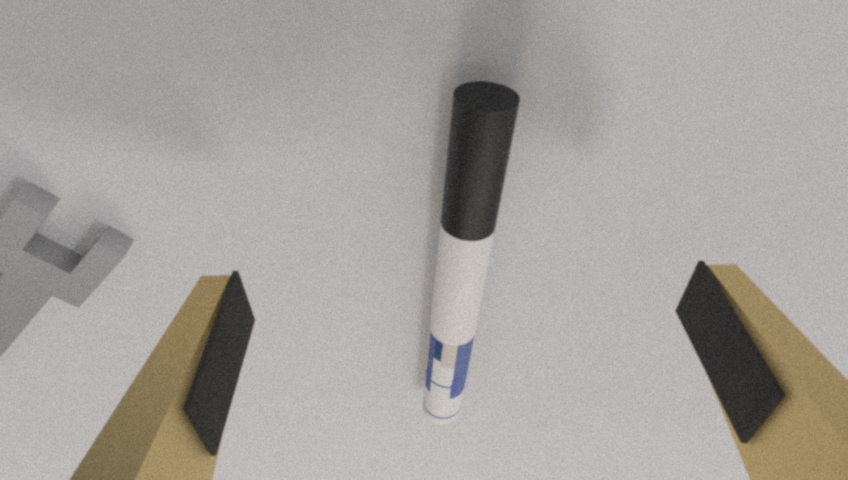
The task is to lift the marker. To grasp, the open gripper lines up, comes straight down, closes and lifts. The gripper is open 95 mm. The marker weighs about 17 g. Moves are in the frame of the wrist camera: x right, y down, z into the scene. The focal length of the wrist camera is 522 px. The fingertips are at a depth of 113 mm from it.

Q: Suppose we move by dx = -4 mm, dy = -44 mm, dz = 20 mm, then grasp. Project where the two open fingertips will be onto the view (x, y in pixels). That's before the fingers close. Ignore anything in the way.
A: (259, 114) and (631, 107)

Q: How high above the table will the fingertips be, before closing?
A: 4 mm

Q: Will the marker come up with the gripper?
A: Yes

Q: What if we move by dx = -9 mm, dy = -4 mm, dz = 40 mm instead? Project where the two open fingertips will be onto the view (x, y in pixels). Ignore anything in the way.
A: (262, 268) and (585, 261)
